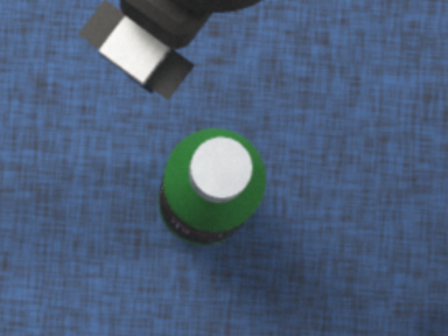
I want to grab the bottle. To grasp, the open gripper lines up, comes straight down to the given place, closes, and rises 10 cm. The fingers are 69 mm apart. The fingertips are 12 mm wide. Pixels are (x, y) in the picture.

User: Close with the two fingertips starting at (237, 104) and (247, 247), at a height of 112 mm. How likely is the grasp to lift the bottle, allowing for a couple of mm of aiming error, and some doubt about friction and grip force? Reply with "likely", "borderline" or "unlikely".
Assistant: borderline
